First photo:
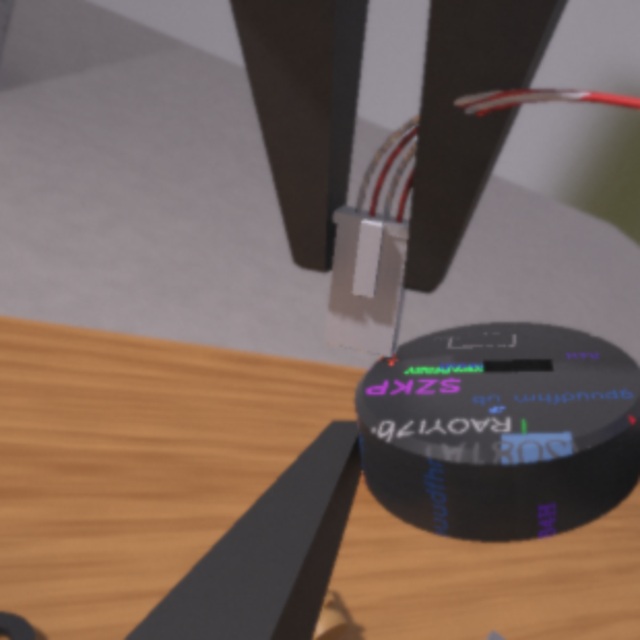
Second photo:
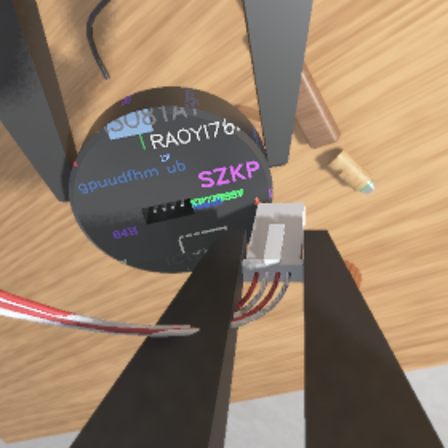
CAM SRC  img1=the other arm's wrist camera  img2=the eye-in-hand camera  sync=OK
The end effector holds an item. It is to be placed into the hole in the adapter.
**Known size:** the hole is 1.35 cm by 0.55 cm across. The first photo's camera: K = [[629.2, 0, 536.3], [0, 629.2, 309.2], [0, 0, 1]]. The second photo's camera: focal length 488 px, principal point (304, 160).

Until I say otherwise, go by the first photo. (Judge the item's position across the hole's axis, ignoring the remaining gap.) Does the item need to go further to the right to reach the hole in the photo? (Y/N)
Y
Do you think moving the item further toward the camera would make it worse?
No
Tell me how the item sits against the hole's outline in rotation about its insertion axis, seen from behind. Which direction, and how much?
Clockwise, 5 degrees
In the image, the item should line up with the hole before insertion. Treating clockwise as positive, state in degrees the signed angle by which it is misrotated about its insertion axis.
+5°
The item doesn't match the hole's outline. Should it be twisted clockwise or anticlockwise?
anticlockwise
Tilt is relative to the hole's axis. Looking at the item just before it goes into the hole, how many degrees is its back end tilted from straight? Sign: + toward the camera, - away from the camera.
+4°
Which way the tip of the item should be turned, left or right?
It should be turned to the right.
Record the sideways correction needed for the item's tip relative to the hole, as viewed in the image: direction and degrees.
Right, 13°
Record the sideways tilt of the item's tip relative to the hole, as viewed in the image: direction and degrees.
Left, 13°
